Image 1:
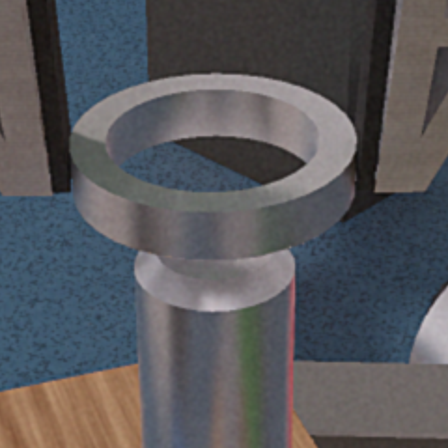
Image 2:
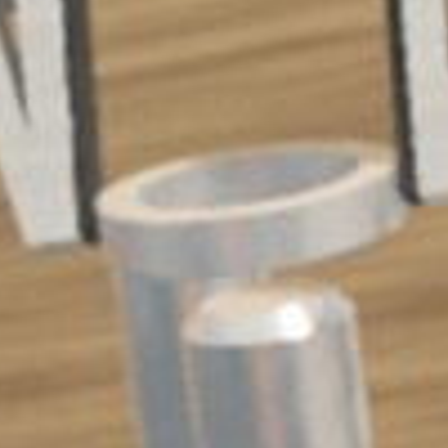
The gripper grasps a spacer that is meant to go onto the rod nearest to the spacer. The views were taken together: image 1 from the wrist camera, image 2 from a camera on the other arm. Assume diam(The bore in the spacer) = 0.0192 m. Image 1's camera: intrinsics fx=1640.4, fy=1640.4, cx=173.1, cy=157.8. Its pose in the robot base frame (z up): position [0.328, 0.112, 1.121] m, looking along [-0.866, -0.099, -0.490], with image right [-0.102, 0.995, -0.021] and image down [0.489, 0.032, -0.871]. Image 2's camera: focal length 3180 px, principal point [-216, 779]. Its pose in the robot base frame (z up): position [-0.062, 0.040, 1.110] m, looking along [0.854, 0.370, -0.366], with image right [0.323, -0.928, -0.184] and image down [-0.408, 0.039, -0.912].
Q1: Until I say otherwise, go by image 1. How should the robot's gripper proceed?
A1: It's lined up and straight, so guide it straight on.
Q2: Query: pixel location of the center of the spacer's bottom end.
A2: [213, 186]
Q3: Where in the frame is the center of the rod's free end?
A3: [214, 246]
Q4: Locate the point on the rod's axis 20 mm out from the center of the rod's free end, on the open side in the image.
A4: [212, 49]
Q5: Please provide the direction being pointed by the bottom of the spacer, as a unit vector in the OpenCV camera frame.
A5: [0.03, 0.87, 0.49]
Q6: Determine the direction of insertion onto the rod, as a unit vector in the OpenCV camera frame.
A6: [0.02, 0.87, 0.49]
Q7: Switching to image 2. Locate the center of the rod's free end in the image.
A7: [263, 296]
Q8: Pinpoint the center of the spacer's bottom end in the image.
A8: [253, 237]
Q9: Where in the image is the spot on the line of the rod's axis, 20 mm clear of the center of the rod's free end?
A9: [232, 65]
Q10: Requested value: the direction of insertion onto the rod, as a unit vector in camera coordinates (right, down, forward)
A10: [0.18, 0.91, 0.37]
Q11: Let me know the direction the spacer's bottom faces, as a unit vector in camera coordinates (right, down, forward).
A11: [0.18, 0.91, 0.37]
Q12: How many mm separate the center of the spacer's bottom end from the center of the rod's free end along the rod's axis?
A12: 5.6 mm
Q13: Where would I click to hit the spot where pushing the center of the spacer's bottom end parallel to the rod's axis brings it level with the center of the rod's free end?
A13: [261, 301]
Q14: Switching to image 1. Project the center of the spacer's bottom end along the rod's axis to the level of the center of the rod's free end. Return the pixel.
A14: [213, 238]
